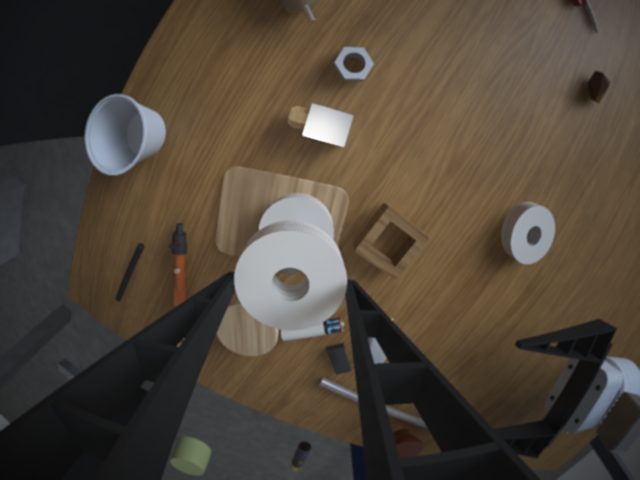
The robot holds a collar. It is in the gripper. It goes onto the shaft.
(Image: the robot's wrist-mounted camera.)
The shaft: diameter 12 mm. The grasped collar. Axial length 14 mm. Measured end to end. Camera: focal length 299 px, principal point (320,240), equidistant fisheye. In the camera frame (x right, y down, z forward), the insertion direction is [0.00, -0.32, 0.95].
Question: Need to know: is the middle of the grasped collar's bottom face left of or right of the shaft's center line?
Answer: Right

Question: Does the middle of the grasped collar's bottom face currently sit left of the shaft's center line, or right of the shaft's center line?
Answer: Right

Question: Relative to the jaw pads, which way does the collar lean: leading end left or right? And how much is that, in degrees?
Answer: Left, 3 deg
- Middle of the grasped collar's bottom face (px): (291,269)
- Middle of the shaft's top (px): (289,264)
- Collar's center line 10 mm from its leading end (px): (290,280)
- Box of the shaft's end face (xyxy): [278, 254, 299, 273]
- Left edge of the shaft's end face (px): (278,262)
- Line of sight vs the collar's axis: 26 deg
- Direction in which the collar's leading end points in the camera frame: [-0.06, -0.34, 0.94]
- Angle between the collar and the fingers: 3 deg
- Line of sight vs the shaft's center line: 24 deg
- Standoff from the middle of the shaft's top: 5.7 mm
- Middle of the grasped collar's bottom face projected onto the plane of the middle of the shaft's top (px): (292,264)
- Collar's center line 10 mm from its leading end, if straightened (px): (289,280)
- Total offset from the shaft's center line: 1.6 mm
